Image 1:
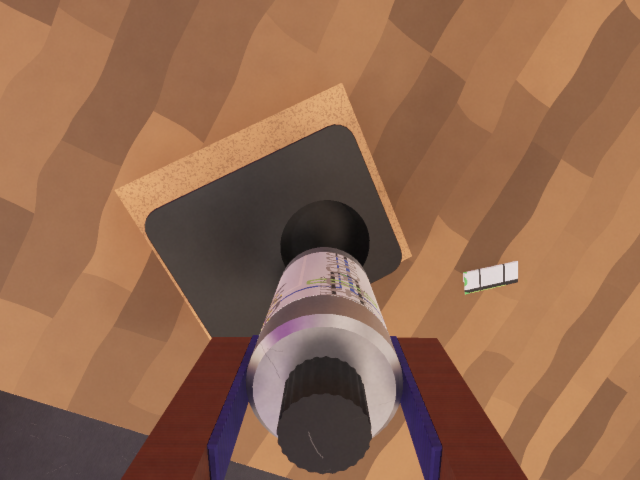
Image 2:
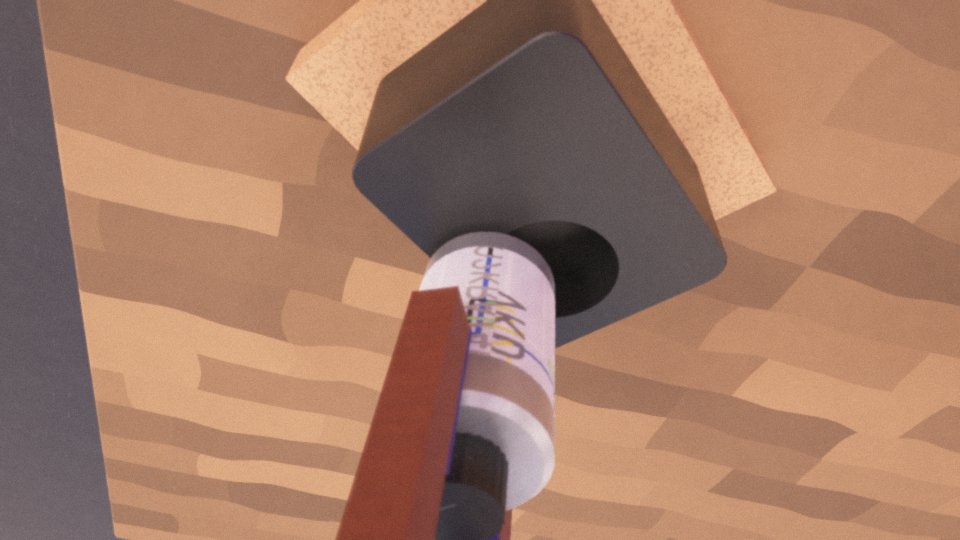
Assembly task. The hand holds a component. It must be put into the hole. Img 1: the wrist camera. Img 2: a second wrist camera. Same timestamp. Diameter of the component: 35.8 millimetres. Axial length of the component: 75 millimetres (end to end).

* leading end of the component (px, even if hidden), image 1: (324, 288)
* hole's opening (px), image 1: (326, 245)
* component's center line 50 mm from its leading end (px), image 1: (324, 358)
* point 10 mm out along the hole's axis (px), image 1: (331, 251)
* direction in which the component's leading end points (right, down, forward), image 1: [0.01, -0.22, 0.97]
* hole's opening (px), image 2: (551, 272)
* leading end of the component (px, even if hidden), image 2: (489, 284)
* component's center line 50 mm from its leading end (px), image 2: (470, 416)
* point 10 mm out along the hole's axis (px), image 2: (552, 298)
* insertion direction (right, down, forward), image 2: [0.03, -0.69, 0.72]
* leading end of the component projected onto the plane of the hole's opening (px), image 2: (489, 277)
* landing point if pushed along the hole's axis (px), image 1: (322, 286)

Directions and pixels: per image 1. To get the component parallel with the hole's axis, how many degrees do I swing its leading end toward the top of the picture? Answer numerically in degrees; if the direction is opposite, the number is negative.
-1

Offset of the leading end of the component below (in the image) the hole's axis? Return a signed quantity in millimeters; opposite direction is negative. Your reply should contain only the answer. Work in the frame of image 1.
17

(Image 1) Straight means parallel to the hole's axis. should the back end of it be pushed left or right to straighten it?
right

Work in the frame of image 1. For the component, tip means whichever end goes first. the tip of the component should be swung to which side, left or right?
left
